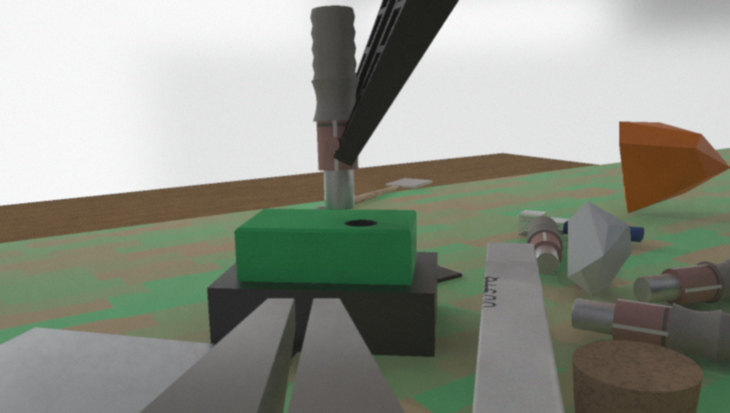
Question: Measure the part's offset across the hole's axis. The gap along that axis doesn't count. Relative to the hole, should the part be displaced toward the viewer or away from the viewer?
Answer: Toward the viewer
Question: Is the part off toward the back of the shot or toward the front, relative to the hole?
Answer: Toward the back
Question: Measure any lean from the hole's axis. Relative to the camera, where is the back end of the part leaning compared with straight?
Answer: Away from the camera
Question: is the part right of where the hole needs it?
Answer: no
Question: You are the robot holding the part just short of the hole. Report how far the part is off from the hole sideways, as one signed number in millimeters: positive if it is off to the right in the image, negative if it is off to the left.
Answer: -8.3 mm
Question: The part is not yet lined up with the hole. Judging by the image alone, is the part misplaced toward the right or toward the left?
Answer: Toward the left
